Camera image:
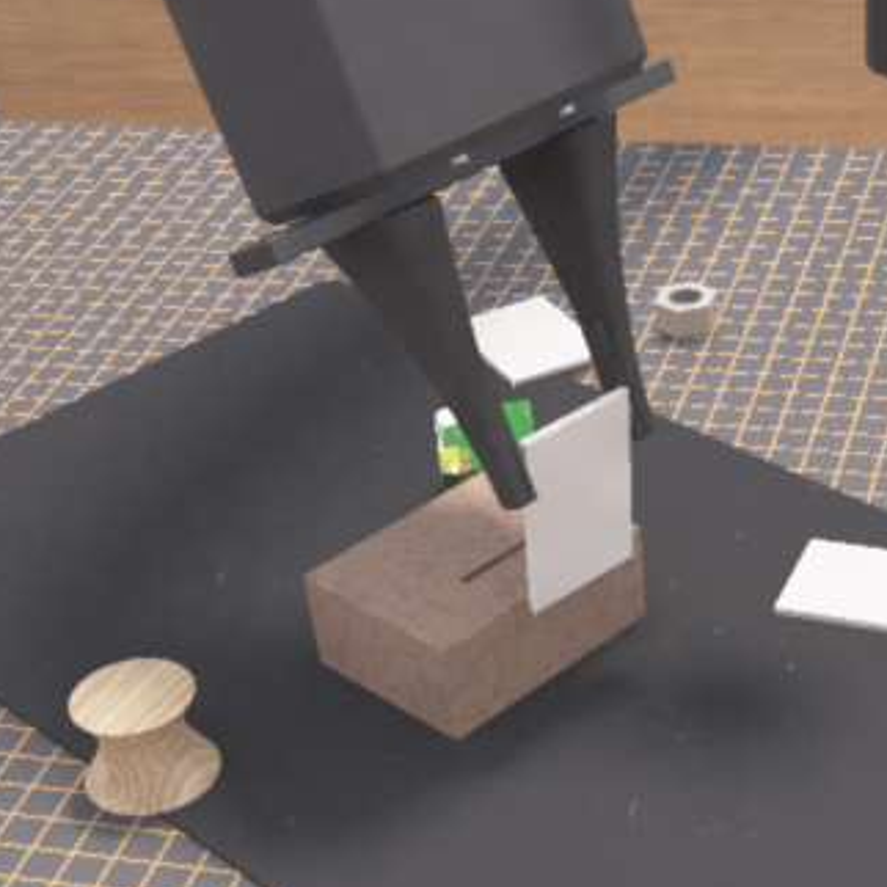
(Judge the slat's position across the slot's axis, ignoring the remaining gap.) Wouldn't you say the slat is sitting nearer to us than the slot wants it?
Yes

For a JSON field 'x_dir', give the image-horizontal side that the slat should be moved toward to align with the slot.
left

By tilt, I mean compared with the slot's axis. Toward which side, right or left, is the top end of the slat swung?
right
